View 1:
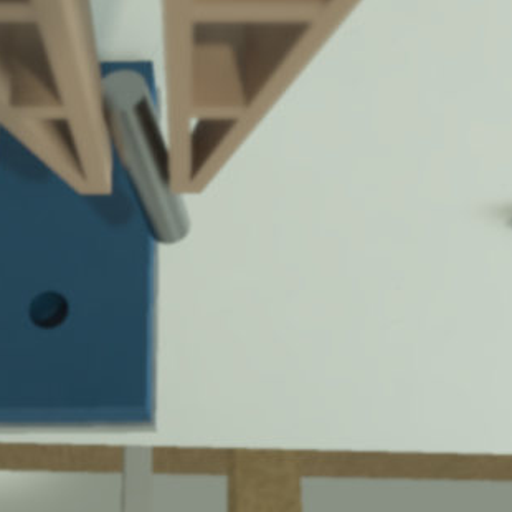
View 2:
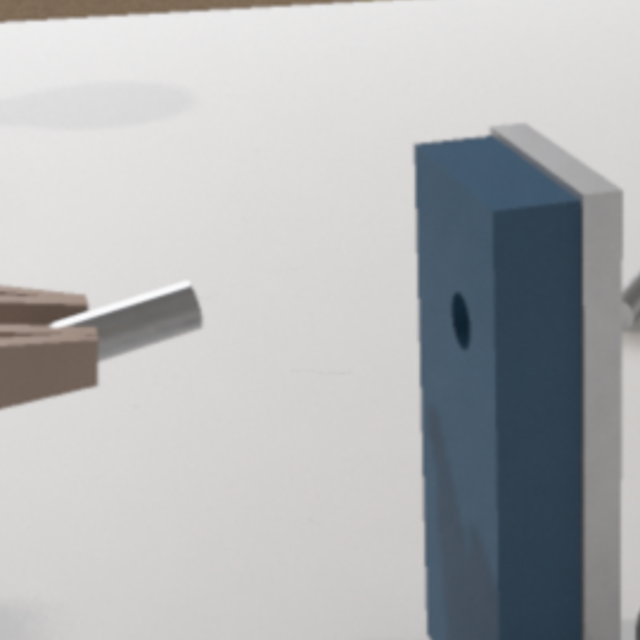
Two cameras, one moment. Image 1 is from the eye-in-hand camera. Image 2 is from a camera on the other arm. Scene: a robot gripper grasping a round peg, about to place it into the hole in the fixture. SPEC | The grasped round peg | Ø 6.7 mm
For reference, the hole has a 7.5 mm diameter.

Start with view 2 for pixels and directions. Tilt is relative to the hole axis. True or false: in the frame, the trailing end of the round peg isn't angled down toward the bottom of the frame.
False
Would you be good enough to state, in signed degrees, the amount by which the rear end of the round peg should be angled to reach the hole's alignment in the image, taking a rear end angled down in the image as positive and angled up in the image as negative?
-10°
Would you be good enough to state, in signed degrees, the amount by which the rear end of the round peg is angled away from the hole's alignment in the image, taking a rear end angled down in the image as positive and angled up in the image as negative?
+10°
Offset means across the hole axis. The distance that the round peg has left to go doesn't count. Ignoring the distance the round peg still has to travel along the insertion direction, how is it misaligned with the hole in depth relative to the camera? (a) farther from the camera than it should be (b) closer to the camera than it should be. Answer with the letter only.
a
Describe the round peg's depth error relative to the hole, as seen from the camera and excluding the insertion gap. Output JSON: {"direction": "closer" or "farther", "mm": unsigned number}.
{"direction": "farther", "mm": 23.4}
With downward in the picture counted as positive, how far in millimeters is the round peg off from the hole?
-6.6 mm
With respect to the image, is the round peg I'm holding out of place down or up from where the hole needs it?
up
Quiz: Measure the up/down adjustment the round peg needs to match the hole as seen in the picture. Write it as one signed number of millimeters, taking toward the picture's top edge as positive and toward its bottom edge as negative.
-6.6 mm
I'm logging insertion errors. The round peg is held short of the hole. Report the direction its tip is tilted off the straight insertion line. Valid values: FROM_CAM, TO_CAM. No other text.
FROM_CAM
